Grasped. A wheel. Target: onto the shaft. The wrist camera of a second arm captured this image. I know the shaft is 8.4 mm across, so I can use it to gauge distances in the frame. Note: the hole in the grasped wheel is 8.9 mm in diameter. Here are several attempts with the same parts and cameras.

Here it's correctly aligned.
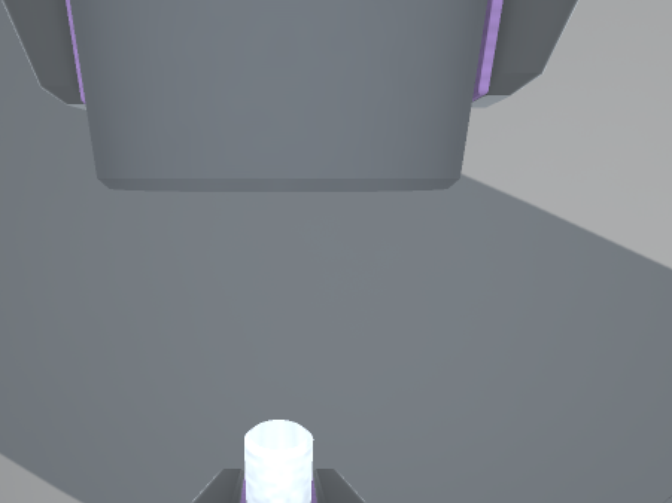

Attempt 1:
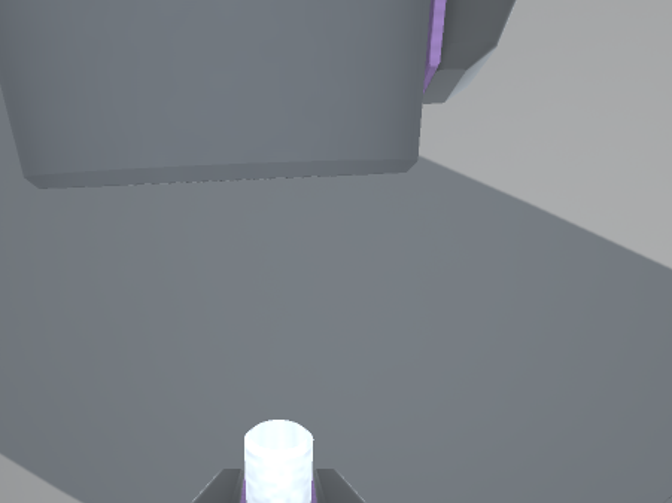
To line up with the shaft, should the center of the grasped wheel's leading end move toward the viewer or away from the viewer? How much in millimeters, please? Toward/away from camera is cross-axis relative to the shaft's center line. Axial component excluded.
2.6 mm away
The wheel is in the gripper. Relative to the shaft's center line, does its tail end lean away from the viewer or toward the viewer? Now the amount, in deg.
0°

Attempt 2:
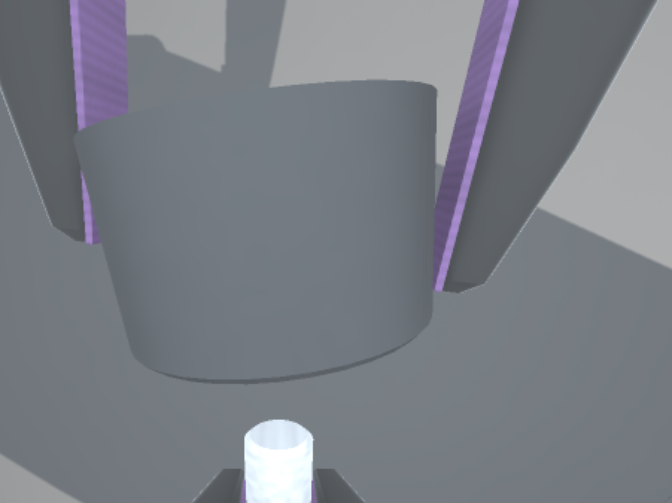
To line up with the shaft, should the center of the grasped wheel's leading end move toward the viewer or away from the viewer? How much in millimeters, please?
1.6 mm toward
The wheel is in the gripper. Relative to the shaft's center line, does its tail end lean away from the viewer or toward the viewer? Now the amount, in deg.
0°

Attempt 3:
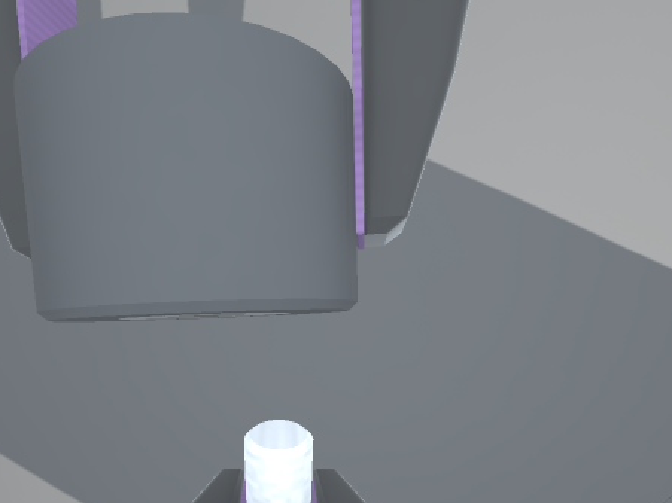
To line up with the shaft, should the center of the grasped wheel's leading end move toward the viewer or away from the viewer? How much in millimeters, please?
1.0 mm toward
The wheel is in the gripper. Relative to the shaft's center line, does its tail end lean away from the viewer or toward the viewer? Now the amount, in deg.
18° away
